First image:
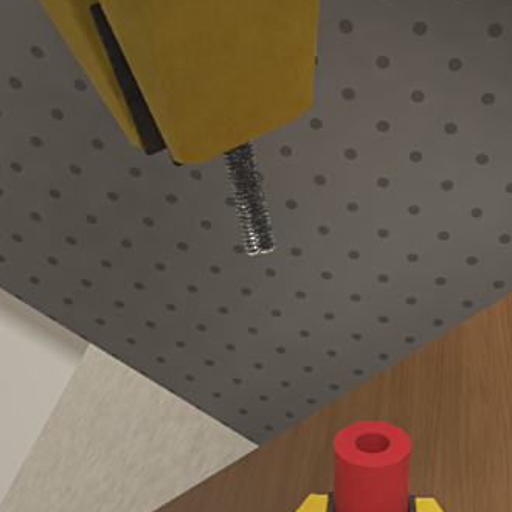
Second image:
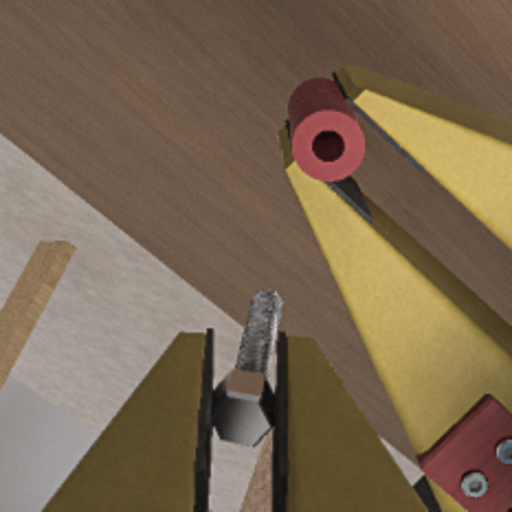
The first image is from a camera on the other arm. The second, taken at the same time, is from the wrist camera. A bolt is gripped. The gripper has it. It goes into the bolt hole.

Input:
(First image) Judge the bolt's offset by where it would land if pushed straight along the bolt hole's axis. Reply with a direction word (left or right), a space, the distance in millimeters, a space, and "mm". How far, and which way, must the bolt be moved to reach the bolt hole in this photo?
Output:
right 14.9 mm
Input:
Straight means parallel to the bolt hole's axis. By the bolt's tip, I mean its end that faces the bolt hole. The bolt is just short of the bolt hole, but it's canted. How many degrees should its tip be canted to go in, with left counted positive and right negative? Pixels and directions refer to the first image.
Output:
+11°
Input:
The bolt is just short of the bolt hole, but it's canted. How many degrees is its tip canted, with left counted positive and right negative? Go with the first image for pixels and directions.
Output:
-11°
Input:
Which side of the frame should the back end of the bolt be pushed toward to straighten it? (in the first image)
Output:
Right
